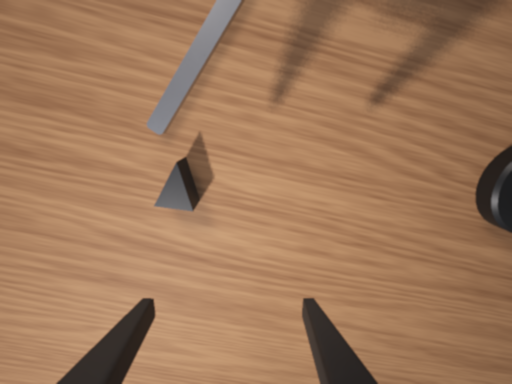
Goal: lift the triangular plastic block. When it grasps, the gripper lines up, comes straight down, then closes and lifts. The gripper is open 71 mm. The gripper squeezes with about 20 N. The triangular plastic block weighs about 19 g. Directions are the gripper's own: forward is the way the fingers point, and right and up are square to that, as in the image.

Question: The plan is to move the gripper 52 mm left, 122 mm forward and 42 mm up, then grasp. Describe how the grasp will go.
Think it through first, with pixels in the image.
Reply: Open fingertips: (142, 170) and (221, 171)
Their height above the table: 9 mm
Way in: clear.
The fingers overlap it by 22 mm from their tips.
Width at the pads: 13 mm
Once gripped, the pads press on it about 20° from head-on.
Weight: about 19 g
Center of mass: (179, 188), 15 mm horizontally from the middle of where it's gripped
The pads can hold that.
Answer: It's held firmly, and lifts cleanly.

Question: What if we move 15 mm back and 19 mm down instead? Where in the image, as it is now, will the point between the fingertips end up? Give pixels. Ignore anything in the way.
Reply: (226, 367)
